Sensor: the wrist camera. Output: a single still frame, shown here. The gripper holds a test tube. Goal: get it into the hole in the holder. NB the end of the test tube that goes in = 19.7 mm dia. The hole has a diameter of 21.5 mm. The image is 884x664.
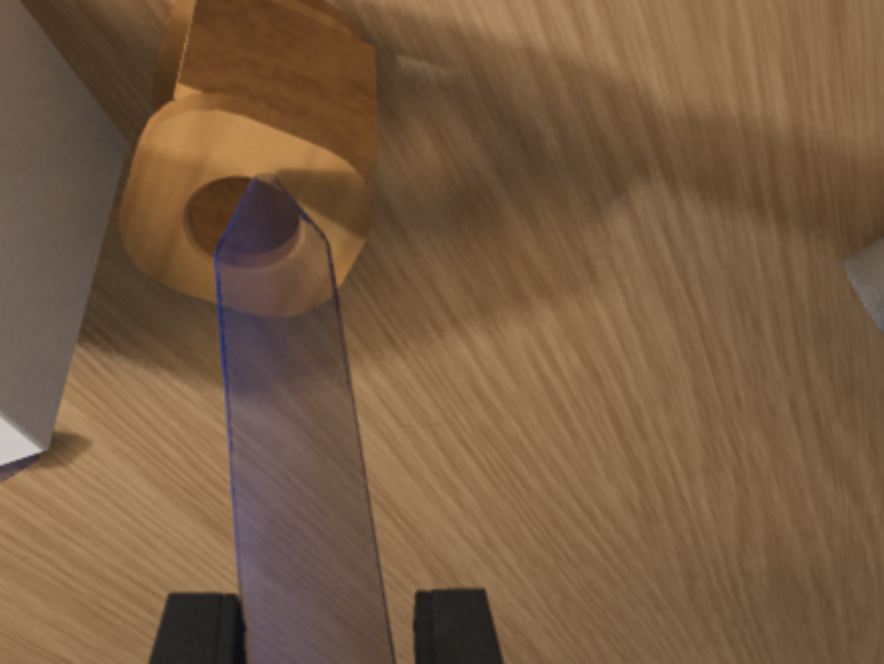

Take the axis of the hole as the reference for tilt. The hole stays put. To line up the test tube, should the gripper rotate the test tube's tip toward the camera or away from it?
Rotate the tip 6° away from the camera.
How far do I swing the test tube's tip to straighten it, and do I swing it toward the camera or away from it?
6°, away from the camera
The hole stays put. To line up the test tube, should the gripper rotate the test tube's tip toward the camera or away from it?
Rotate the tip 6° away from the camera.
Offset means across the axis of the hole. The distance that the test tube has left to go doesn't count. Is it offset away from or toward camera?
Toward
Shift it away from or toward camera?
Away
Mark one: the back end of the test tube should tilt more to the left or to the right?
left
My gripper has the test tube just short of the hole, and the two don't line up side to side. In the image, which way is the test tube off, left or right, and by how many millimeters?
Right, 2.8 mm
